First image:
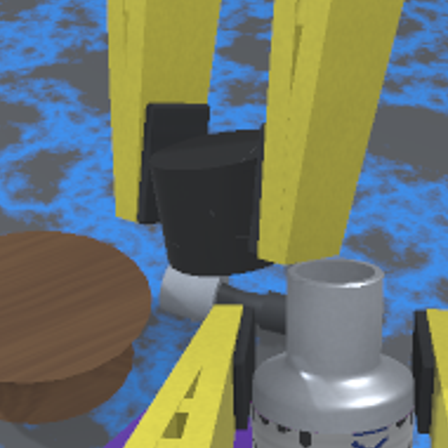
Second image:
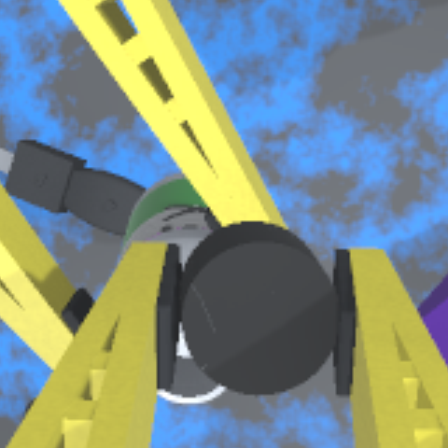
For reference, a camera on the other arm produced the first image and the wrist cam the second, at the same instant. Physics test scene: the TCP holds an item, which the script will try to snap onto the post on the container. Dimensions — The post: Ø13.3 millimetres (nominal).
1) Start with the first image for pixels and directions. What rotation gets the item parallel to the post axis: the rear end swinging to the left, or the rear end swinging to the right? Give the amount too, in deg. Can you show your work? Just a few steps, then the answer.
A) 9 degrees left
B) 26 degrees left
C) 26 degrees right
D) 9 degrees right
Leading end at (235, 250)
10 mm back along its center line: (222, 178)
If it were straight, that would be at (234, 176)
The difference has a component of 11.7 px to the left
At about 7.7 px/mm, that's 11.7 / 7.7 = 1.5 mm
Its rear end leans asin(1.5 / 10) = 9° that way, so its leading end points to the right
So: D
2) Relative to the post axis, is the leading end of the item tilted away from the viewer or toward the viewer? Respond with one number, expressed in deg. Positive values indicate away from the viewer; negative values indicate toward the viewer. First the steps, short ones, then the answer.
Leading end at (235, 250)
10 mm back along its center line: (222, 178)
If it were straight, that would be at (234, 176)
The difference has a component of 1.4 px toward the viewer
At about 1.57 px/mm, that's 1.4 / 1.57 = 0.9 mm
Its rear end leans asin(0.9 / 10) = 5° that way, so its leading end points away from the viewer
So: 5
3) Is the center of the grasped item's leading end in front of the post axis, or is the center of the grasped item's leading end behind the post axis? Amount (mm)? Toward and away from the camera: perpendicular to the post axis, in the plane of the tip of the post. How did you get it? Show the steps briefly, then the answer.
The first image: leading end at (235, 250), post at (335, 270)
The second image: leading end at (251, 291), post at (188, 360)
Let g be the gap along the axis, d the offset away from the first image's camera, and s the offset to the right in the first image
s ≈ -13.5 mm
In the first image it looks 2.4 mm out along the axis: 0.96 g + 0.28 d + 0.01 s = 2.4
In the second image it looks 7.2 mm across the axis (right is positive): 0.68 d - 0.73 s = 7.2
Solving: g = 3.8 mm, d = -3.9 mm
So: in front, 3.9 mm
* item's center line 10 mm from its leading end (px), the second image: (258, 311)
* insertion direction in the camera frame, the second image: [-0.04, -0.27, 0.96]
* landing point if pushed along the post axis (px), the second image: (250, 279)
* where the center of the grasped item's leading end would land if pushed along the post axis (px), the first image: (235, 278)
